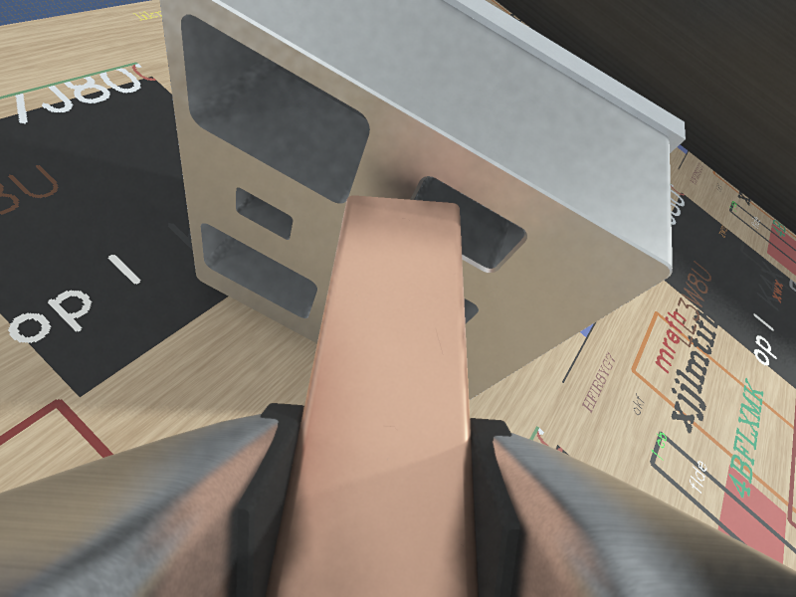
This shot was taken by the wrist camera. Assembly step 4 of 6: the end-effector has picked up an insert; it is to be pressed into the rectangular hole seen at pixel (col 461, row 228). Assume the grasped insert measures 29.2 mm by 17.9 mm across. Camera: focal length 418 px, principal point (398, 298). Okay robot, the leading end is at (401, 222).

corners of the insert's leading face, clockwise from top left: (351, 195), (455, 203), (446, 246), (353, 239)
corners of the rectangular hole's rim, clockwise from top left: (426, 175), (527, 234), (491, 273), (401, 222)
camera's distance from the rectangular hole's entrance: 11.6 cm
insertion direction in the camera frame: [0.36, -0.73, 0.58]
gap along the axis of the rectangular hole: 4.3 mm
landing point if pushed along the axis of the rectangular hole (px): (407, 212)
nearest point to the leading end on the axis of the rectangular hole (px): (456, 238)

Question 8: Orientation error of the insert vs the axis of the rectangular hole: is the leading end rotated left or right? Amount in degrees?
left, 17°

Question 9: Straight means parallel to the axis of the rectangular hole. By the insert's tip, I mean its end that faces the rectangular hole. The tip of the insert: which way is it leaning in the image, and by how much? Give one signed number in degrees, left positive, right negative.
17°

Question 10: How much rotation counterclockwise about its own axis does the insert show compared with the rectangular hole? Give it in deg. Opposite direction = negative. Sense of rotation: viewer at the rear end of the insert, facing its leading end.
+17

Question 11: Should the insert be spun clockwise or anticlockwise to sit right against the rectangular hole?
clockwise
